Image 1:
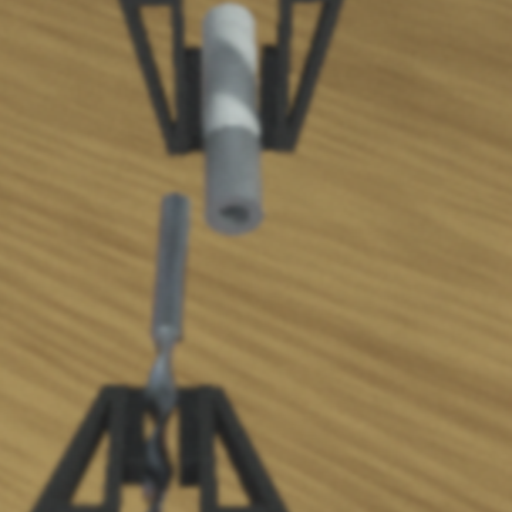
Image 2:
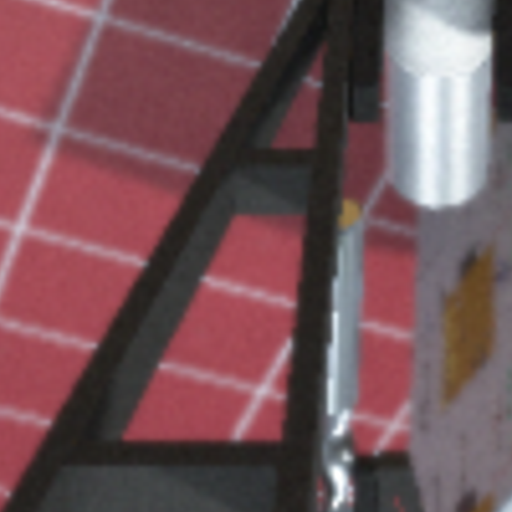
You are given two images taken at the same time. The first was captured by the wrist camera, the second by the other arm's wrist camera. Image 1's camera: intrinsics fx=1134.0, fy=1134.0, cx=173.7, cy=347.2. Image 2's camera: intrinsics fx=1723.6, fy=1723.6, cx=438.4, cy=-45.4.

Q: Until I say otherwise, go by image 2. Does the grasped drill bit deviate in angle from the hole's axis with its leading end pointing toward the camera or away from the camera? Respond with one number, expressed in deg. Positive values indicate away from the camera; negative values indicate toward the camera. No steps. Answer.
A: 1
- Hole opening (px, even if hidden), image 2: (437, 170)
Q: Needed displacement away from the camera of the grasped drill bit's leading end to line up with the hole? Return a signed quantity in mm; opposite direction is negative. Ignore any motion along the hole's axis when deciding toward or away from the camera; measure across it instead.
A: 4.3
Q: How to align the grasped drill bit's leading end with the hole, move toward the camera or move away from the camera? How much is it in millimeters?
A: Away, 4.3 mm
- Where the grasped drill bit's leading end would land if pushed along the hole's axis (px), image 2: (339, 205)
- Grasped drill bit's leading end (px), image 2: (339, 212)
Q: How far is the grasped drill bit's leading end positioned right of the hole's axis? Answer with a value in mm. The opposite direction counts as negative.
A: -8.8
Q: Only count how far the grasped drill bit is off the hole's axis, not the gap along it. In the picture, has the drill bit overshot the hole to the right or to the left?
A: It has overshot to the left.
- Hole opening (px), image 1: (233, 216)
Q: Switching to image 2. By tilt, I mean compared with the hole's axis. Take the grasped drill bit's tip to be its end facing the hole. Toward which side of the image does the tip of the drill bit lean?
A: Right
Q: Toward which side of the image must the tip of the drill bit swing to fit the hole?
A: Left
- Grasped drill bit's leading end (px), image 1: (175, 201)
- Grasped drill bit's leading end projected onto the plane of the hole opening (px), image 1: (175, 196)
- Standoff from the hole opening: 0.8 mm
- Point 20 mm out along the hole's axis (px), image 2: (435, 317)
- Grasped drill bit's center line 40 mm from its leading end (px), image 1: (160, 431)
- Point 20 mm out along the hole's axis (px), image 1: (237, 322)
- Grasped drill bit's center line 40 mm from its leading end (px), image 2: (332, 491)
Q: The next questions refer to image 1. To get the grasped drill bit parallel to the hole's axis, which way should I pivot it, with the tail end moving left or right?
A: Right
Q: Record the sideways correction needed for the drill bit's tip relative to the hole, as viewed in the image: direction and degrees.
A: Left, 3°
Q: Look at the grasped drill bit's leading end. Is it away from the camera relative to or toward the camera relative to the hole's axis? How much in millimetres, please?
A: Toward, 4.5 mm
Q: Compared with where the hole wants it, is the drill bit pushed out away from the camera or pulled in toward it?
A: Pulled in
